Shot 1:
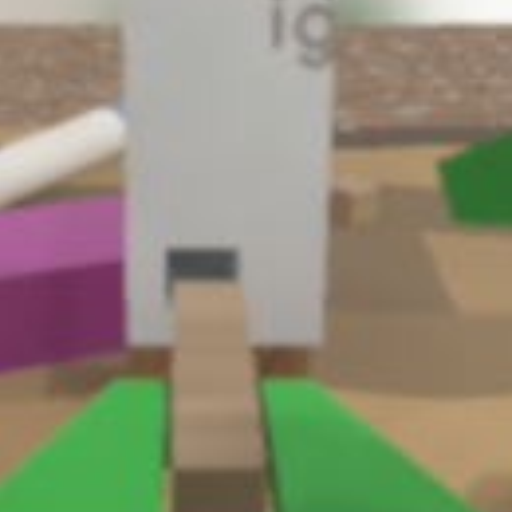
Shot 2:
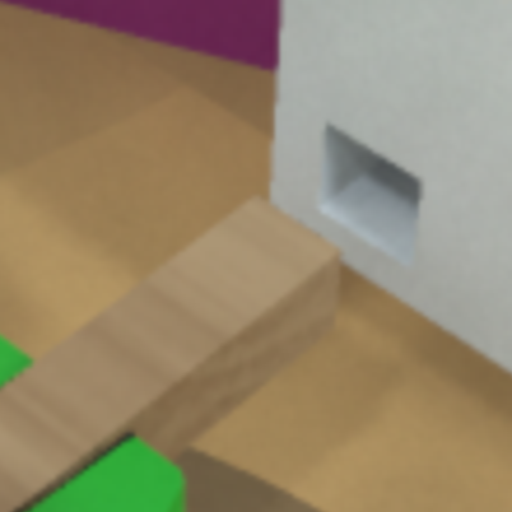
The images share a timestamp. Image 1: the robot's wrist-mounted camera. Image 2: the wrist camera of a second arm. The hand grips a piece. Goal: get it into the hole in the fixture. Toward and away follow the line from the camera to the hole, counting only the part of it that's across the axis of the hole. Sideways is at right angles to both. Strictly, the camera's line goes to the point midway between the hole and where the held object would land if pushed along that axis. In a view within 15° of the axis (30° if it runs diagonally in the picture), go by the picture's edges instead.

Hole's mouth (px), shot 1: (202, 282)
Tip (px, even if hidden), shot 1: (208, 312)
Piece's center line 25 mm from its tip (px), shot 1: (212, 389)
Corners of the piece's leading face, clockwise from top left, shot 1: (176, 282), (240, 282), (239, 340), (176, 340)
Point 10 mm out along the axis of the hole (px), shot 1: (203, 307)
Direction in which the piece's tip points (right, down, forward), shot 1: [0.00, -0.30, 0.95]
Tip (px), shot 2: (298, 258)
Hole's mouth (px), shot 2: (368, 195)
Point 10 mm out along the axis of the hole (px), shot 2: (302, 247)
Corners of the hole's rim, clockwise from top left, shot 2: (325, 121), (422, 181), (411, 269), (318, 209)
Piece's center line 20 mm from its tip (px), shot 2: (155, 371)
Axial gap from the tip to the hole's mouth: 11.3 mm
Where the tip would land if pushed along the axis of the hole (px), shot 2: (373, 199)
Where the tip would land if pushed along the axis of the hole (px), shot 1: (206, 283)
